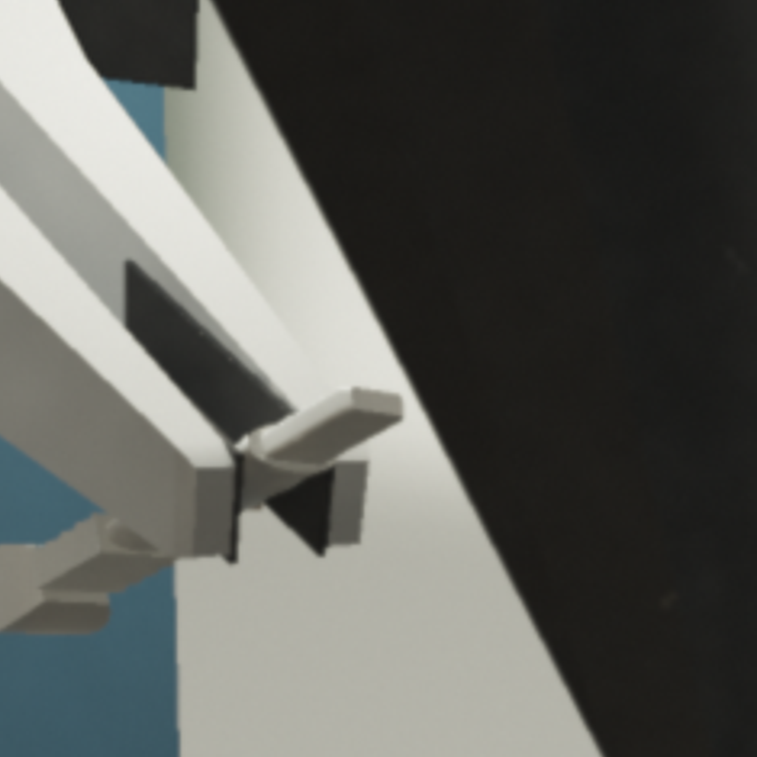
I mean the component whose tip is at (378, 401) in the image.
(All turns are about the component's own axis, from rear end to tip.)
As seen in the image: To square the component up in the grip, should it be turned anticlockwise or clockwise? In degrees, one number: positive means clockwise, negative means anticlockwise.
-8
